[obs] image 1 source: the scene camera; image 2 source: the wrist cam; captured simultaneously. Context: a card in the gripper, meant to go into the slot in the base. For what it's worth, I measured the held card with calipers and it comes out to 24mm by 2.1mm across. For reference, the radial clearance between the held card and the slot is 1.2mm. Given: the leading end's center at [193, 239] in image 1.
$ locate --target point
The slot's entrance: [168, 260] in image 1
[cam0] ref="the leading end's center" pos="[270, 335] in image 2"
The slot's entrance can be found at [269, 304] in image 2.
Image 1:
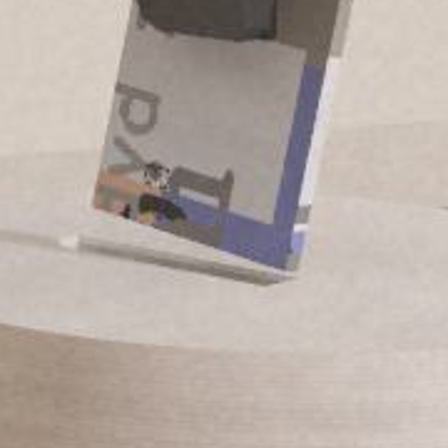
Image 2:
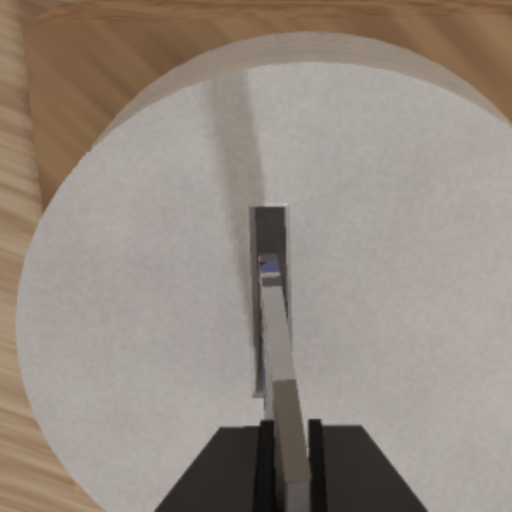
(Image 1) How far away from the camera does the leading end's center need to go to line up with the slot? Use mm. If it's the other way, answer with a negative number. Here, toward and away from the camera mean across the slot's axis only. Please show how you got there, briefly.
Image 1: leading end at [193, 239], slot at [168, 260]
Image 2: leading end at [270, 335], slot at [269, 304]
Let g be the gap along the axis, d the offset away from image 1's camera, and s the offset to the right in image 1
s ≈ 2.2 mm
In image 1 it looks 2.1 mm out along the axis: 0.98 g + 0.2 d = 2.1
In image 2 it looks 0.3 mm across the axis (right is positive): 0.74 d + 0.68 s = 0.3
Solving: g = 2.5 mm, d = -1.6 mm
Answer: +1.6
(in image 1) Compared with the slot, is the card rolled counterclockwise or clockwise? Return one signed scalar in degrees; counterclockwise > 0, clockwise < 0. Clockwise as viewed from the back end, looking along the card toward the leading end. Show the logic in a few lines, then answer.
Across its leading end, its midline runs from [98, 207] to [291, 272]
Matched to the slot, that would run from [98, 207] to [291, 272]
So it's rolled about 0°
Answer: 0
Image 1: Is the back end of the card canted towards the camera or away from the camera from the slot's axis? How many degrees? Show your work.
Leading end at [193, 239]
10 mm back along its center line: [213, 138]
If it were straight, that would be at [197, 137]
The difference has a component of 0.3 px away from the camera
At about 1.79 px/mm, that's 0.3 / 1.79 = 0.2 mm
Its back end leans asin(0.2 / 10) = 1° that way, so its leading end points towards the camera
Answer: 1° away
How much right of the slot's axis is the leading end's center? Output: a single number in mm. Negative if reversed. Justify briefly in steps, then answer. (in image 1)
Leading end at [193, 239], slot at [168, 260]
Gap along the axis ≈ 2.5 mm
Pushed straight in, it lands at [192, 264]
Its miss has a component of 23.4 px right
Scale that way ≈ 10.43 px/mm
Offset = 23.4 / 10.43 = 2.2 mm
Answer: +2.2
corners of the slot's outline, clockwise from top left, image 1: [48, 242], [78, 236], [292, 278], [263, 284]
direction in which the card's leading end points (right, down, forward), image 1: [-0.21, 0.97, 0.13]
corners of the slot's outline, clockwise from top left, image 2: [248, 208], [285, 207], [289, 394], [255, 394]
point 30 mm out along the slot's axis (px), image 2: [258, 487]
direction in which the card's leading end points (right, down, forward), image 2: [-0.10, -0.36, 0.93]
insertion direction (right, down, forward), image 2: [0.01, -0.26, 0.96]
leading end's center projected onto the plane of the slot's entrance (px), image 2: [270, 324]
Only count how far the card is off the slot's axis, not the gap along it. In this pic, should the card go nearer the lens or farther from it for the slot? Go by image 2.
Nearer
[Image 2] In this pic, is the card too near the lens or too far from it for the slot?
Too far
